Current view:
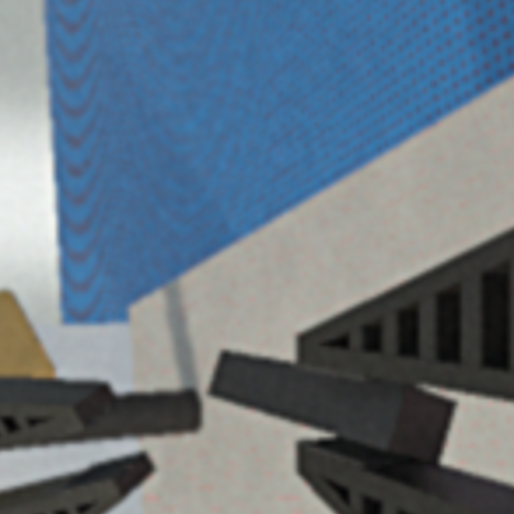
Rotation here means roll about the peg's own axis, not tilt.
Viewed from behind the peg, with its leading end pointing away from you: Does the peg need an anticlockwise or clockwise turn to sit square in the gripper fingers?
anticlockwise

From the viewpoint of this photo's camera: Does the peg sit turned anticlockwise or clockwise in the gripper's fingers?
clockwise

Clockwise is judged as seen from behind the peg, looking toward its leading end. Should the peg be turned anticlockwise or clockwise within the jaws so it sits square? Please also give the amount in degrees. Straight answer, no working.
19.8 deg anticlockwise
